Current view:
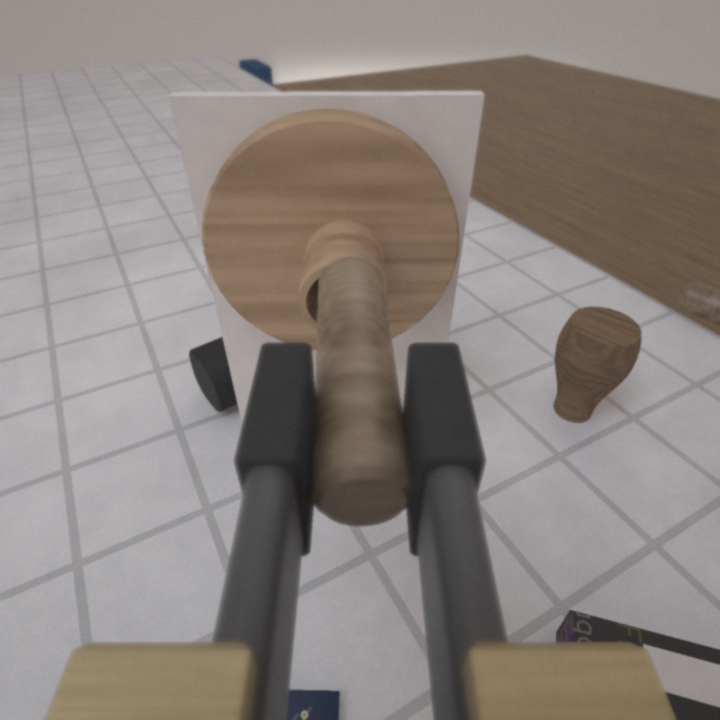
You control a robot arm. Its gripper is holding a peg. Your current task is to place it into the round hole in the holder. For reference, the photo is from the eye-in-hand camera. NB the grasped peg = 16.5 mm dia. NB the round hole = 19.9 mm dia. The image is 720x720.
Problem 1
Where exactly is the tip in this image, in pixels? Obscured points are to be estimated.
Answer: (351, 282)

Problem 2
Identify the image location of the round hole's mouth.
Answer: (343, 303)

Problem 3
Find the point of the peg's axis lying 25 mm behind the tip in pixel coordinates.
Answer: (354, 345)

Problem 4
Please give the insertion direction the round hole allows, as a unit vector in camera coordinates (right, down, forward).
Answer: [-0.02, -0.65, 0.76]

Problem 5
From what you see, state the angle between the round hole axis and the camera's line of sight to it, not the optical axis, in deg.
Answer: 34

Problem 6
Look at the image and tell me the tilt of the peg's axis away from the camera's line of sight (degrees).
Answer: 33

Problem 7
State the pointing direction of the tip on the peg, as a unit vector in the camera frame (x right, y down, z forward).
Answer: [-0.04, -0.67, 0.74]

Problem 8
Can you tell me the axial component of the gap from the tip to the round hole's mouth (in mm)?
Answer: 1.4

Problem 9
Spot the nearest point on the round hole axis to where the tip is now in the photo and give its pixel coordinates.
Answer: (343, 306)

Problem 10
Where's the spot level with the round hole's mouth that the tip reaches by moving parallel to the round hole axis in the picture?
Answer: (351, 279)

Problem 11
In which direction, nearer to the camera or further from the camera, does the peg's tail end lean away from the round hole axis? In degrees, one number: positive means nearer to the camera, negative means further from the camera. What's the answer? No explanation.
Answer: -1

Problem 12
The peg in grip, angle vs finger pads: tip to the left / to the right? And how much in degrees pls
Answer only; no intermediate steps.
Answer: 3 degrees left

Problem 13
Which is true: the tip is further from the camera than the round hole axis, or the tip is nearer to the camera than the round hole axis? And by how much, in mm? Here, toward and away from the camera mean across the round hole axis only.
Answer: 7.3 mm nearer

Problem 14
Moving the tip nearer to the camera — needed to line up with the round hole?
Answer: no

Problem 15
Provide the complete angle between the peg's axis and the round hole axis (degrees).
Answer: 2

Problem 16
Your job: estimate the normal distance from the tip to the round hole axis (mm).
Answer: 7.6
